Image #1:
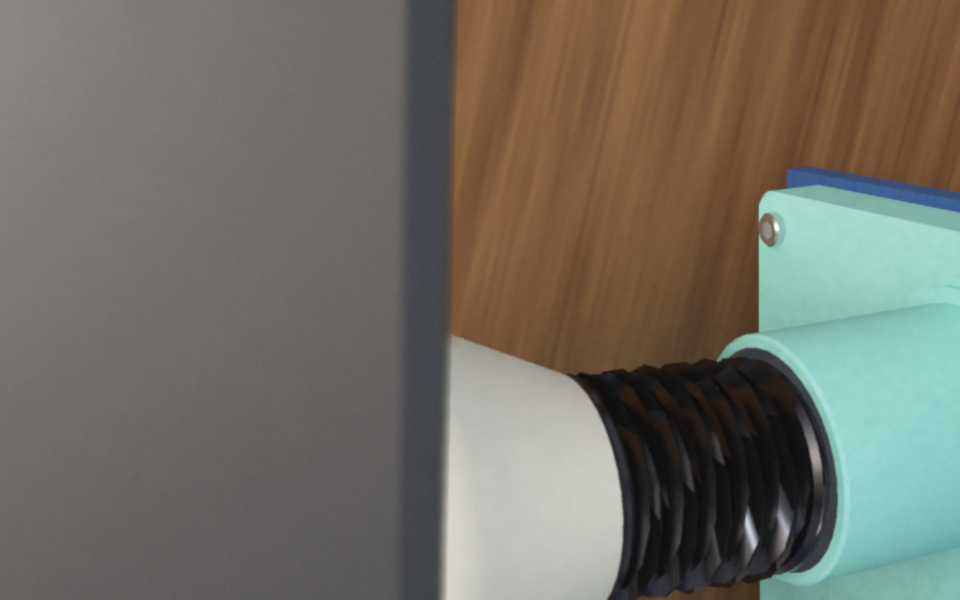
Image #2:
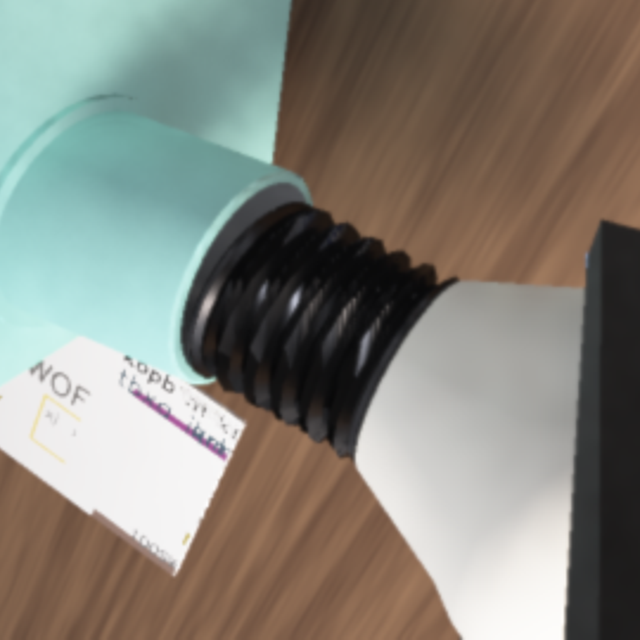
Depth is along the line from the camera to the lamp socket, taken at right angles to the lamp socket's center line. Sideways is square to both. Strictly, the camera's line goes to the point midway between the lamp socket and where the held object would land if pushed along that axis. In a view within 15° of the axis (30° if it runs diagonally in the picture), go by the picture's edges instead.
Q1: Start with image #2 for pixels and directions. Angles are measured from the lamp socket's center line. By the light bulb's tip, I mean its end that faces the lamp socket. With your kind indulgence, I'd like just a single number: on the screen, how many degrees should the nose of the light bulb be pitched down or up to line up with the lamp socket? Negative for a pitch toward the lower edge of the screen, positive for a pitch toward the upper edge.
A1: -6°
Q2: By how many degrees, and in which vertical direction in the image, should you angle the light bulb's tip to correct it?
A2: 6° down
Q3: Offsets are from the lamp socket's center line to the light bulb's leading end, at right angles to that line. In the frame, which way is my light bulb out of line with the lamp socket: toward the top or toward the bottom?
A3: bottom
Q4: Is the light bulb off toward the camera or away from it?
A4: toward
